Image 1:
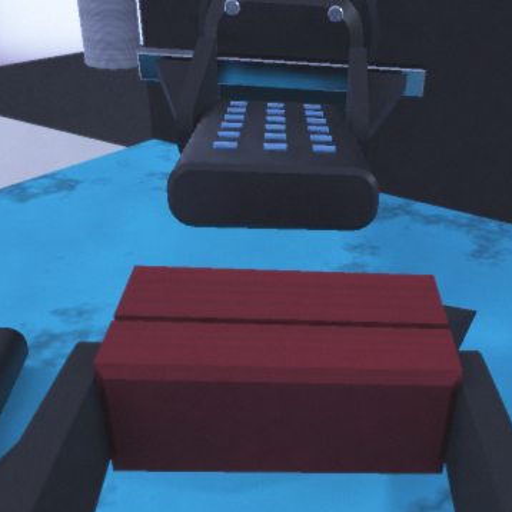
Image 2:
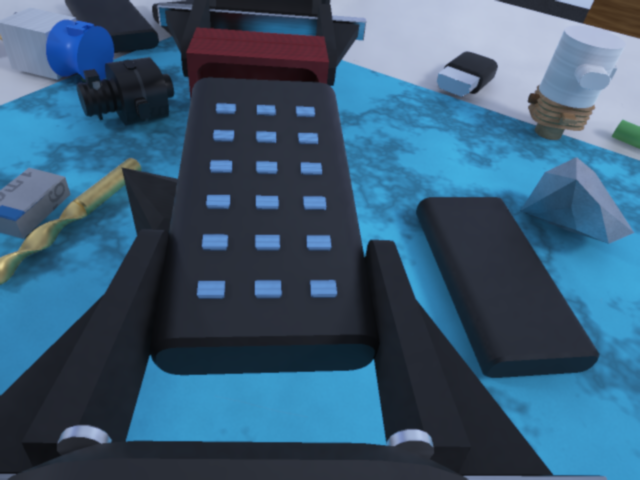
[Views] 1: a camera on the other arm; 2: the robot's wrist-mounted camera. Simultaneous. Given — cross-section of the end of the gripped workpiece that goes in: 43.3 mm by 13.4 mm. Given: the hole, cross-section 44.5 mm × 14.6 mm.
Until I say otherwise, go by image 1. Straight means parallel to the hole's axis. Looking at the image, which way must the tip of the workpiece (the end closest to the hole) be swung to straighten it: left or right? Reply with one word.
left
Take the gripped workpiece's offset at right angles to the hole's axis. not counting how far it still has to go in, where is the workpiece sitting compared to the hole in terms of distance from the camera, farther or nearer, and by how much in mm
nearer, 9.2 mm
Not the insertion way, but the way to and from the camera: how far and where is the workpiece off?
9.2 mm too close to the camera
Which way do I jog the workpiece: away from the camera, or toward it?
away
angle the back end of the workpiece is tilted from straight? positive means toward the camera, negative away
-8°
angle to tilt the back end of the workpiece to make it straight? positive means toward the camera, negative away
+8°
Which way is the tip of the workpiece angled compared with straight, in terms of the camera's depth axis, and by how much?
Toward the camera, 8°
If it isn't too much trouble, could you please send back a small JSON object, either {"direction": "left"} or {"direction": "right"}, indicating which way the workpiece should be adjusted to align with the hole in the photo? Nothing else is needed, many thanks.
{"direction": "right"}
